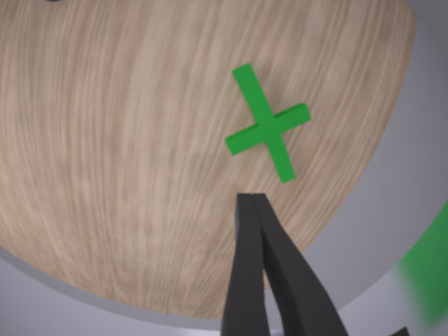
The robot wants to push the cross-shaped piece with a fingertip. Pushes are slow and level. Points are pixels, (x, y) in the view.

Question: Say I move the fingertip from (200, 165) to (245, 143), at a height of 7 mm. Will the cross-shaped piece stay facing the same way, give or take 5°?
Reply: Yes
